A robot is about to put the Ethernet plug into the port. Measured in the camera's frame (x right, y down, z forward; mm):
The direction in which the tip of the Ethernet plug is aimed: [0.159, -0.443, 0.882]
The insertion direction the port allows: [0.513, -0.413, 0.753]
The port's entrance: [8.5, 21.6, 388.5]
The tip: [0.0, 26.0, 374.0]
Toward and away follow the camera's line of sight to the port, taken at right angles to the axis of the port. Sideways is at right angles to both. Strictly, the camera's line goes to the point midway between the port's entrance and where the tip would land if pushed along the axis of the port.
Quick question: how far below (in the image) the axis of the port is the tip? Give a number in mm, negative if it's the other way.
-1.7

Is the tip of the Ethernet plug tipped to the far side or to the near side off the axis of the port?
far side

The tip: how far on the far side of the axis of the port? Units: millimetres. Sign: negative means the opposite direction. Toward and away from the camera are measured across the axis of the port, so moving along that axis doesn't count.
-2.7

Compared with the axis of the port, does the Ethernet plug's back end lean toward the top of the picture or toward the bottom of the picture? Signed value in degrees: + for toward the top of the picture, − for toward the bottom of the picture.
-16
